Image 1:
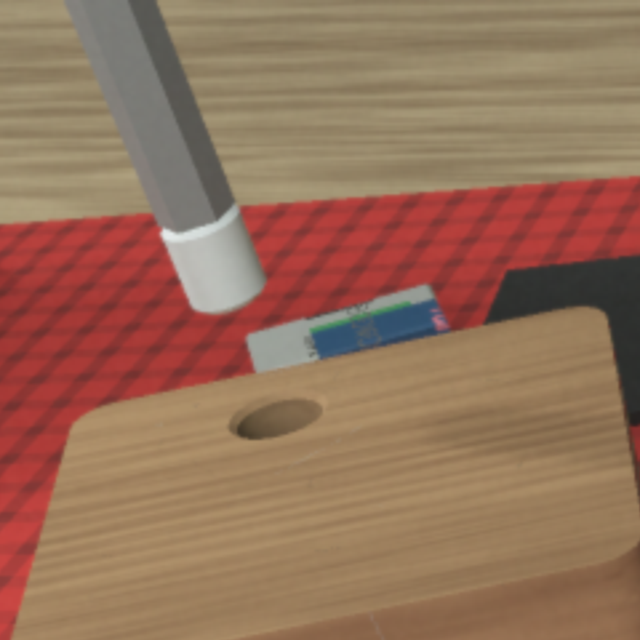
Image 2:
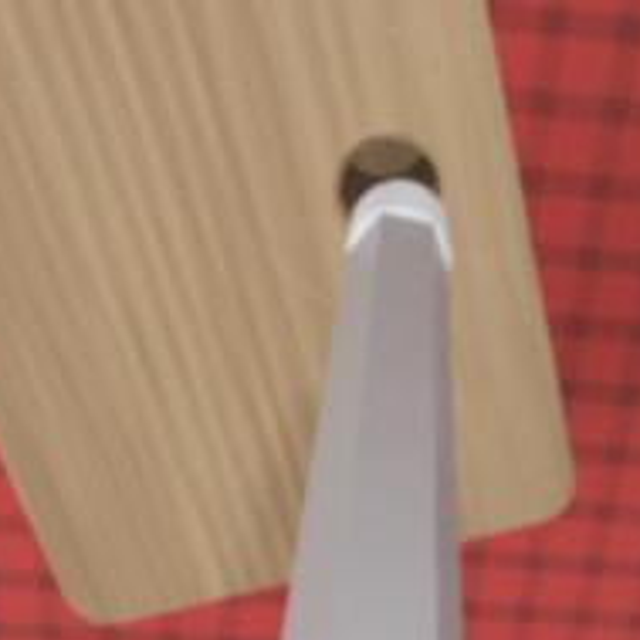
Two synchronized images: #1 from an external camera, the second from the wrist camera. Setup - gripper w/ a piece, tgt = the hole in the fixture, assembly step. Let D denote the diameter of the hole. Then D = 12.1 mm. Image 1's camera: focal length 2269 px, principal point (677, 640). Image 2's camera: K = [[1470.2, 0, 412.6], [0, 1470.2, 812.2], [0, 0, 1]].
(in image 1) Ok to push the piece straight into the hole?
Not yet. Tilt the piece's rear end 4.5 degrees right, pivoting on its leading end. Move the piece 1 mm right and 1 mm towards the camera. Then slide it straight in.
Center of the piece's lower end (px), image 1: (231, 297)
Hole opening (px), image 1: (278, 414)
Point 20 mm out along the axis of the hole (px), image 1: (237, 281)
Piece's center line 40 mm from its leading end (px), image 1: (116, 15)
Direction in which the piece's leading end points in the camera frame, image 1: [0.24, 0.78, 0.57]
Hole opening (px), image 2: (390, 196)
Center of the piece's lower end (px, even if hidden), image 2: (400, 230)
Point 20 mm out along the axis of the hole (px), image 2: (397, 253)
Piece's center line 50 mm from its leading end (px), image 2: (389, 395)
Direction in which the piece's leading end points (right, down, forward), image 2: [0.01, -0.59, 0.81]
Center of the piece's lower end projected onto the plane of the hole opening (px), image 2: (394, 181)
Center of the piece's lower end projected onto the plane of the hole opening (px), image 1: (267, 413)
